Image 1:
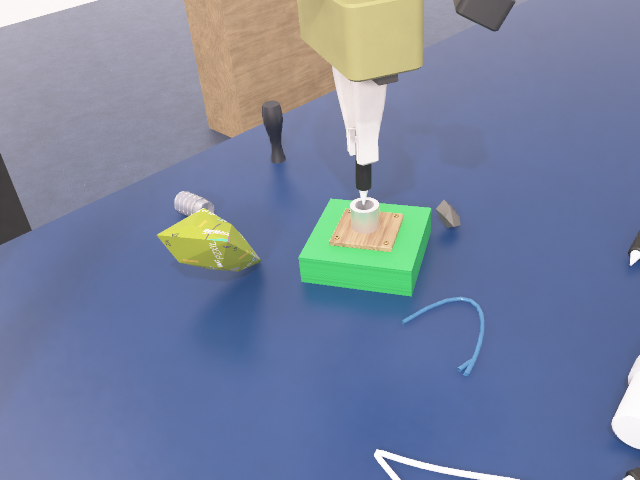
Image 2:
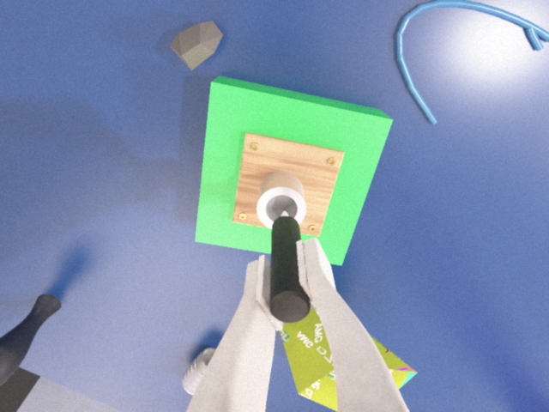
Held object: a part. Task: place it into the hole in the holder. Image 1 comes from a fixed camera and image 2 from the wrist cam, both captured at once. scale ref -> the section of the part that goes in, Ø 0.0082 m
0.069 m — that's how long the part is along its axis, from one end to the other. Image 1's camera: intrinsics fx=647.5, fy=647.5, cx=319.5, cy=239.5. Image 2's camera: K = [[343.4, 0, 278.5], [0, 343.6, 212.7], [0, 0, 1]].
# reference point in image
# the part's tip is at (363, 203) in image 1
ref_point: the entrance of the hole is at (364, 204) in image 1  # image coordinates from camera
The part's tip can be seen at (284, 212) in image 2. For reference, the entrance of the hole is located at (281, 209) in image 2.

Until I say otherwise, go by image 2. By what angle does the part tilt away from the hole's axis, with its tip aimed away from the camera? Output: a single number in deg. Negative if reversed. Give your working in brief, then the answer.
Tip at (284, 212)
50 mm back along its center line: (288, 273)
If it were straight, that would be at (286, 278)
The difference has a component of 5.1 px toward the camera
At about 2.24 px/mm, that's 5.1 / 2.24 = 2.3 mm
Its rear end leans asin(2.3 / 50) = 3° that way, so its tip points away from the camera
Final answer: 3
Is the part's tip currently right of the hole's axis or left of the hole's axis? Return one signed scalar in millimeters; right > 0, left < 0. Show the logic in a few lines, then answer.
Tip at (284, 212), hole at (281, 209)
Gap along the axis ≈ 1.8 mm
Pushed straight in, it lands at (284, 210)
Its miss has a component of 3.0 px right
Scale that way ≈ 2.04 px/mm
Offset = 3.0 / 2.04 = 1.5 mm
Final answer: 1.5
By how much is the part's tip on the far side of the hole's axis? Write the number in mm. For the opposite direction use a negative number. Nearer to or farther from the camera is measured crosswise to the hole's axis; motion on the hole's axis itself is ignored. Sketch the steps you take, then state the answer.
Image 2: tip at (284, 212), hole at (281, 209)
Image 1: tip at (363, 203), hole at (364, 204)
Let g be the gap along the axis, d the offset away from image 2's camera, and s the offset to the right in image 2
s ≈ 1.5 mm
In image 2 it looks 1.4 mm out along the axis: 0.46 g + 0.89 d - 0.01 s = 1.4
In image 1 it looks 0.8 mm out along the axis: 0.85 g + 0.03 d - 0.53 s = 0.8
Solving: g = 1.9 mm, d = 0.6 mm
Final answer: 0.6
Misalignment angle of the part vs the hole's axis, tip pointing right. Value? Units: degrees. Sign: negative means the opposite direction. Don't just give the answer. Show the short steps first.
Tip at (284, 212)
50 mm back along its center line: (288, 273)
If it were straight, that would be at (286, 278)
The difference has a component of 1.5 px right
At about 2.82 px/mm, that's 1.5 / 2.82 = 0.5 mm
Its rear end leans asin(0.5 / 50) = 1° that way, so its tip points left
Final answer: -1
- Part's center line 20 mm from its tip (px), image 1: (363, 182)
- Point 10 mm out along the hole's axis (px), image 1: (363, 194)
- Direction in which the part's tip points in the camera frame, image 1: [0.04, 0.81, 0.58]
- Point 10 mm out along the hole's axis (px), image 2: (281, 219)
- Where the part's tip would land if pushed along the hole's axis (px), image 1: (363, 205)
